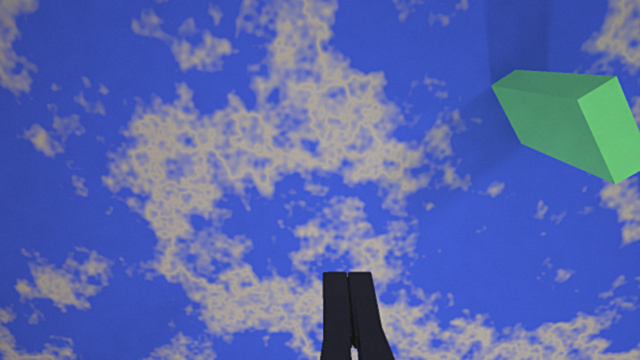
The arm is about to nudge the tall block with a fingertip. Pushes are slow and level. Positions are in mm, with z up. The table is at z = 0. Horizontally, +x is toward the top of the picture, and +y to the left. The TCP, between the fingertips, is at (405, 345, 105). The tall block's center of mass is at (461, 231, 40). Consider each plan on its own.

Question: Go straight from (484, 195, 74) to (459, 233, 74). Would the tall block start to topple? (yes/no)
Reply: yes

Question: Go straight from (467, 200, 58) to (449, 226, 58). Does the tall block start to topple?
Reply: Yes.
